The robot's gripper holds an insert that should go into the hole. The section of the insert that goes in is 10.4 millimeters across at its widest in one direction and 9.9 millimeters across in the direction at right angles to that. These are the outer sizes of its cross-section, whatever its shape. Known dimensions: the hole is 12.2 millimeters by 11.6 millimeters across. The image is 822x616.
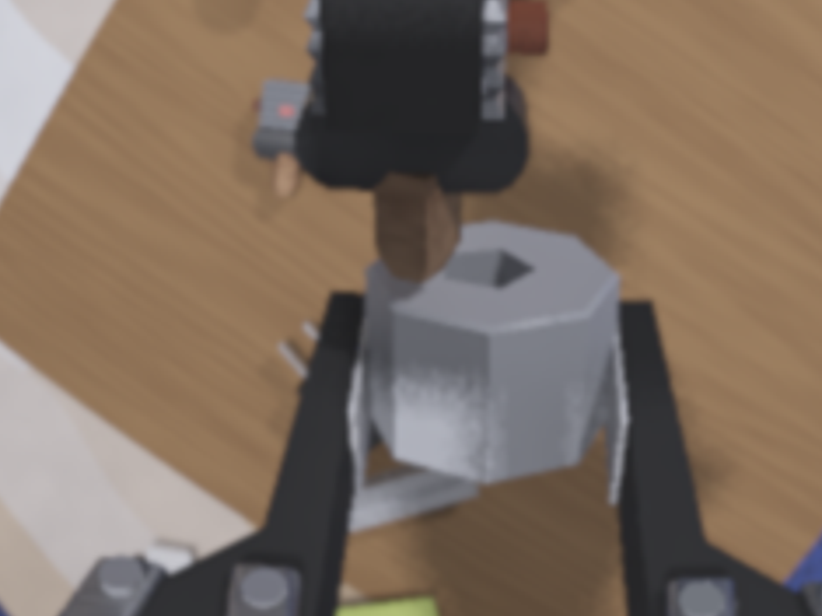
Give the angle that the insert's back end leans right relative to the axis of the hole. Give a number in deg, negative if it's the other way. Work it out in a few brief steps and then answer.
Tip at (416, 269)
10 mm back along its center line: (414, 197)
If it were straight, that would be at (416, 191)
The difference has a component of 1.5 px left
At about 8.66 px/mm, that's 1.5 / 8.66 = 0.2 mm
Its back end leans asin(0.2 / 10) = 1° that way, so its tip points right
Final answer: -1

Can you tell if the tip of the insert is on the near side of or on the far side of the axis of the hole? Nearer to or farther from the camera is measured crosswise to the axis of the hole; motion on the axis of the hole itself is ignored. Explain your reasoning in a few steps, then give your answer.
Tip at (416, 269), hole at (486, 267)
Gap along the axis ≈ 3.5 mm
Pushed straight in, it lands at (416, 295)
Its miss has a component of 29.4 px to the near side
Scale that way ≈ 3.49 px/mm
Offset = 29.4 / 3.49 = 8.4 mm
Final answer: Near side

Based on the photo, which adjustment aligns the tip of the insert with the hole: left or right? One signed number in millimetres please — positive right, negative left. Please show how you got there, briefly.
Tip at (416, 269), hole at (486, 267)
Gap along the axis ≈ 3.5 mm
Pushed straight in, it lands at (416, 295)
Its miss has a component of 69.4 px left
Scale that way ≈ 8.09 px/mm
Offset = 69.4 / 8.09 = 8.6 mm
Final answer: 8.6

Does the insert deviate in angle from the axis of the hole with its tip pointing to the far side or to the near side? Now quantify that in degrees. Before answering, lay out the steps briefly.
If it were straight, the insert would be seen about 65° from end-on
It's seen about 55° from end-on
Its back end leans 65 - 55 = 10° to the near side, so its tip points to the far side
Final answer: 10° to the far side
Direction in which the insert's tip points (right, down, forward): [-0.02, 0.90, 0.43]
